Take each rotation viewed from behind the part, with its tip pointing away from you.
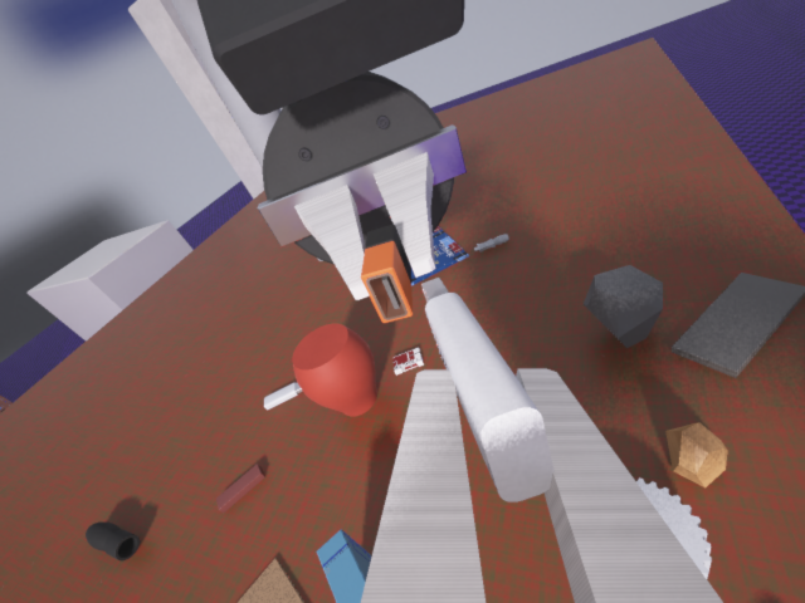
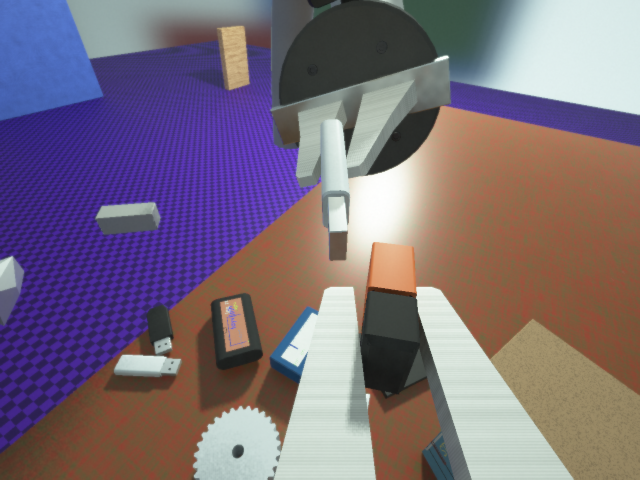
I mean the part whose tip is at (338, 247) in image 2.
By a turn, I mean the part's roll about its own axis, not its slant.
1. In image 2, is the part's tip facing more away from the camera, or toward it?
Toward
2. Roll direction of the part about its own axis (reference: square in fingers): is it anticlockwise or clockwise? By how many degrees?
Anticlockwise, 18°
